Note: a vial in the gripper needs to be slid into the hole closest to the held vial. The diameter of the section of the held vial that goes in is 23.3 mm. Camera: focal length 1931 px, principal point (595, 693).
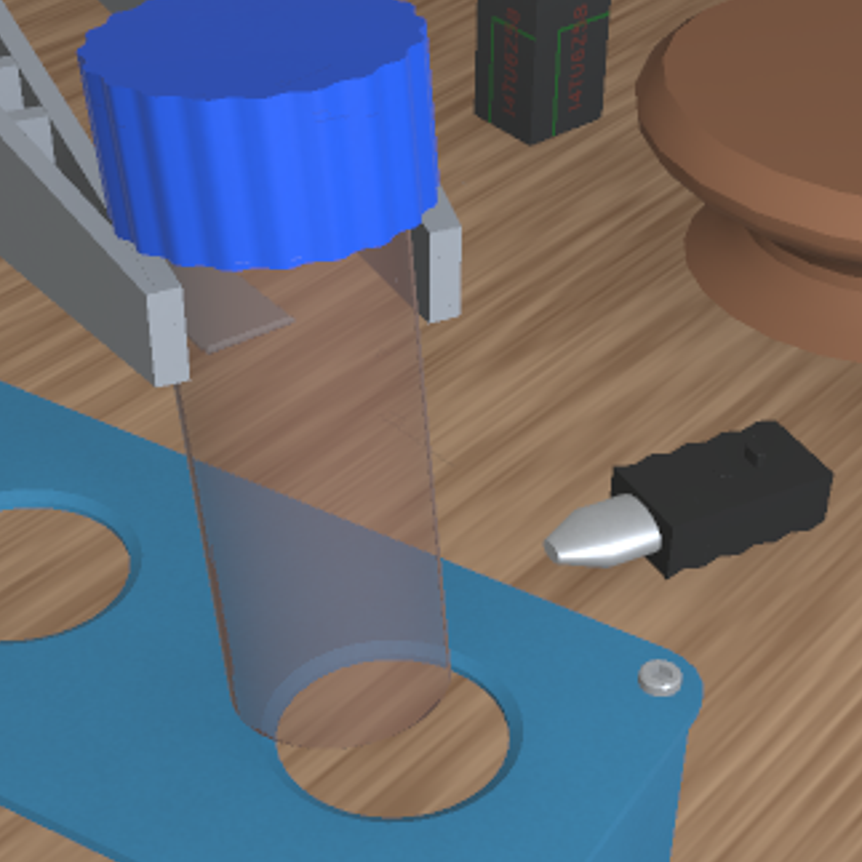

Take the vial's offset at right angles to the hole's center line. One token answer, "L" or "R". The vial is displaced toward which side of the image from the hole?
L

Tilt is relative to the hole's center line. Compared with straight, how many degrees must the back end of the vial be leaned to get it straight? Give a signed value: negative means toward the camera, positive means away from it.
-6°

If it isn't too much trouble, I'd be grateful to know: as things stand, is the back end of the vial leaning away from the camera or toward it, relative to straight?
Away

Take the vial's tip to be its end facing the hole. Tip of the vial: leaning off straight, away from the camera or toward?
Toward

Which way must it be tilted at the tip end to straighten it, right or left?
left

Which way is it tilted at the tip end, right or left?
right

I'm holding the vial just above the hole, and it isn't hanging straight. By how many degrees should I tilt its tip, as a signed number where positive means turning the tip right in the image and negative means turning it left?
-5°
